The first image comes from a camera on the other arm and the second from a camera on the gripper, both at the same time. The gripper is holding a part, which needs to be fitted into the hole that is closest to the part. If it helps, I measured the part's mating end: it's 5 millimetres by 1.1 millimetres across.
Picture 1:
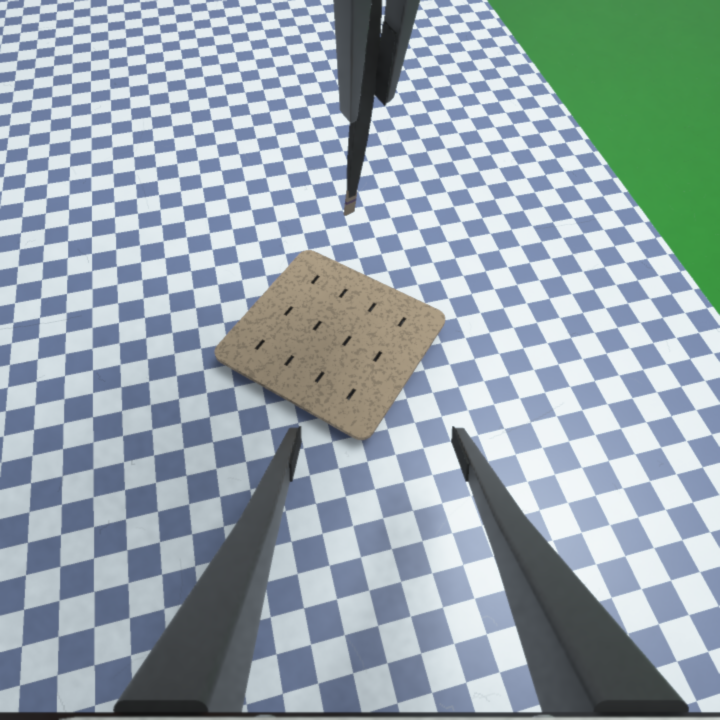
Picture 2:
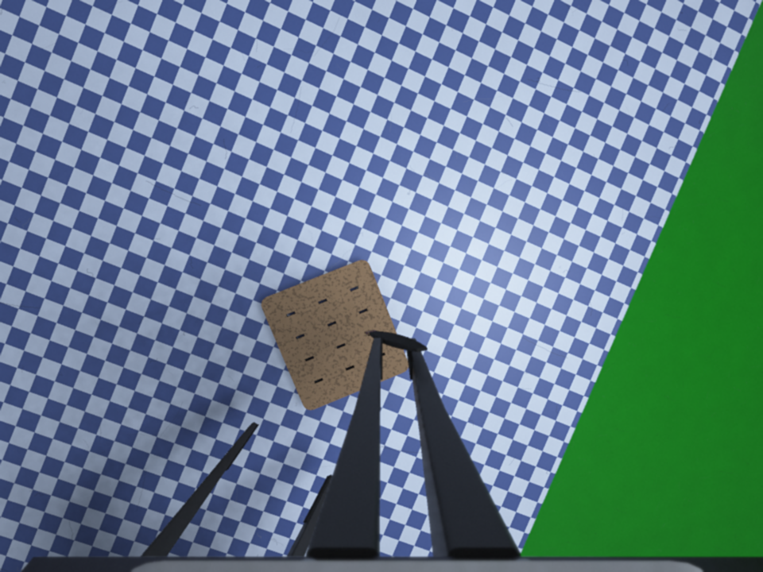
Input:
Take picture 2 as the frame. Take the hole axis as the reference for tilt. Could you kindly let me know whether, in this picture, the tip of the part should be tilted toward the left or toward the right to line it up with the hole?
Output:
The tip should be tilted toward the right.

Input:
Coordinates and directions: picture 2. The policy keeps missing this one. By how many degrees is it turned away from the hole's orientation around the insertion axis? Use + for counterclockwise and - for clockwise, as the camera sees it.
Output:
-13°

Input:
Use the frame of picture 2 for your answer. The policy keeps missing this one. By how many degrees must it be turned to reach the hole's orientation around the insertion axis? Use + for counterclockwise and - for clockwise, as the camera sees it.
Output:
13°

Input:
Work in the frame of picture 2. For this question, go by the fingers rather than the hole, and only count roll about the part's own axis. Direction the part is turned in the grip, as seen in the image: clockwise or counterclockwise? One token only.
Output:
counterclockwise

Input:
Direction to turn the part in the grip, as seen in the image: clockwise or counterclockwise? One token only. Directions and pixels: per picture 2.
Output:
clockwise

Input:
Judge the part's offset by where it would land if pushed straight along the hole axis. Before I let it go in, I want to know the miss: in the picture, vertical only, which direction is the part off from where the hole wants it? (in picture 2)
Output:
Down

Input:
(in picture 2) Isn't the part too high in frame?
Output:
No

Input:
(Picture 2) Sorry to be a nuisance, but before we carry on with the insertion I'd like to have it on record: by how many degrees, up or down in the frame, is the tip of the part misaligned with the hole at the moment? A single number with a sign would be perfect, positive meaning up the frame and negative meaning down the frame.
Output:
-4°
